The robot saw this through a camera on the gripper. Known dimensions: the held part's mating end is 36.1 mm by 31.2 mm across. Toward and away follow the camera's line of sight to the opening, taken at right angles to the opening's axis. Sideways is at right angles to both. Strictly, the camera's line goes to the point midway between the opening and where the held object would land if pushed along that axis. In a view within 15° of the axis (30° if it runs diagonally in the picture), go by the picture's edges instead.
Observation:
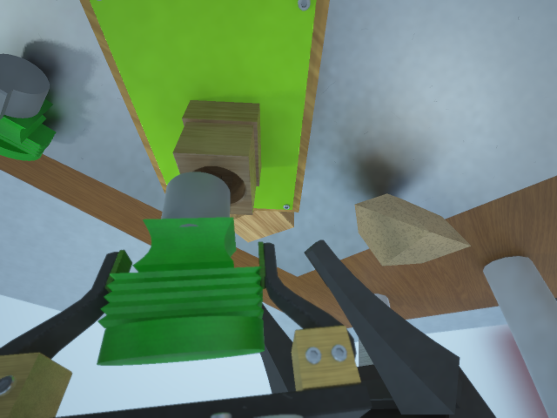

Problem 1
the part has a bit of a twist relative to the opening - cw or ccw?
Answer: cw

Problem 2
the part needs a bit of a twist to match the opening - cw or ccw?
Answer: ccw

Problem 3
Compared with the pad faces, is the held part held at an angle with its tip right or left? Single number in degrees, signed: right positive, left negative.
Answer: 0.0

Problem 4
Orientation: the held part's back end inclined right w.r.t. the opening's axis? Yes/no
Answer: Yes

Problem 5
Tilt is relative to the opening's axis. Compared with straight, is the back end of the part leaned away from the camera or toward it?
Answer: Away from the camera

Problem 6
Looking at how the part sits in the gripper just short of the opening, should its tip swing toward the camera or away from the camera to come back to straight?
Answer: Its tip should swing 3.4° away from the camera.

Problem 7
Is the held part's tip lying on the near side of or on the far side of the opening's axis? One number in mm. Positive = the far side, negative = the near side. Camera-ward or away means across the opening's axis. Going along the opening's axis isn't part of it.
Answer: -7.0

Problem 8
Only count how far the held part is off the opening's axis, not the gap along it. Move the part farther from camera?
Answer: Yes
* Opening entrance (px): (217, 188)
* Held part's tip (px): (199, 190)
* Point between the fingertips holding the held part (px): (195, 251)
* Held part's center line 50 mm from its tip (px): (190, 288)
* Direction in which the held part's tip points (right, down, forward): [-0.09, -0.84, 0.54]
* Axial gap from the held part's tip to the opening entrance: 11.1 mm
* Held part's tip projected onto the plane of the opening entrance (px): (203, 175)
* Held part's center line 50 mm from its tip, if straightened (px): (171, 283)
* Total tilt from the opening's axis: 9.5°
